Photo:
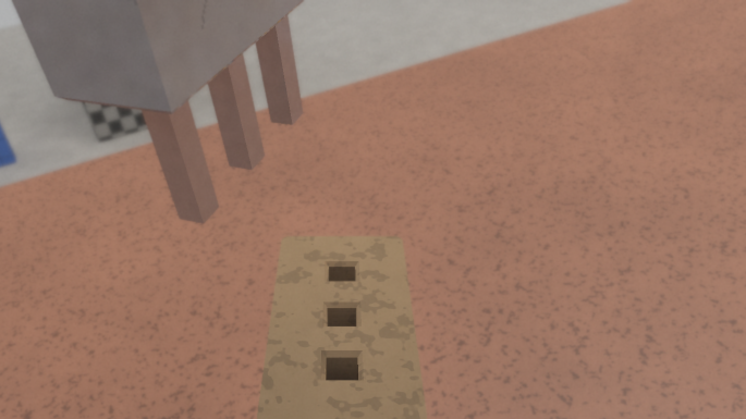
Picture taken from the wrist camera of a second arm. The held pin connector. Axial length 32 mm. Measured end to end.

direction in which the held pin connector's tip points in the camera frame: [0.10, 0.72, 0.69]
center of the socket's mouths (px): (341, 313)
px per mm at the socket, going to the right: 14.3
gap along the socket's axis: 11.9 mm

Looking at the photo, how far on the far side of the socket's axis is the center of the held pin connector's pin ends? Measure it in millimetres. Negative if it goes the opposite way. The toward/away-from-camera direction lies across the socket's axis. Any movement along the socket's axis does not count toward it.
-0.2

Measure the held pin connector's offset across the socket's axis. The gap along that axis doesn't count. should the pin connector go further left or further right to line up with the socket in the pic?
further right
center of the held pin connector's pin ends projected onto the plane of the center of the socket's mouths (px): (263, 319)

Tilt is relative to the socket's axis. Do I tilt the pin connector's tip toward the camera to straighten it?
Yes.
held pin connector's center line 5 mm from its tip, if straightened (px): (238, 73)

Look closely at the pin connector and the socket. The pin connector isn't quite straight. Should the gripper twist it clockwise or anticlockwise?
anticlockwise

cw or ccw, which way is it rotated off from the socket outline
cw
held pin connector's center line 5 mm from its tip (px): (227, 78)
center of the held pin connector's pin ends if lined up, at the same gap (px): (341, 156)

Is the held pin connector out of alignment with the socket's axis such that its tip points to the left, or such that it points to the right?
right
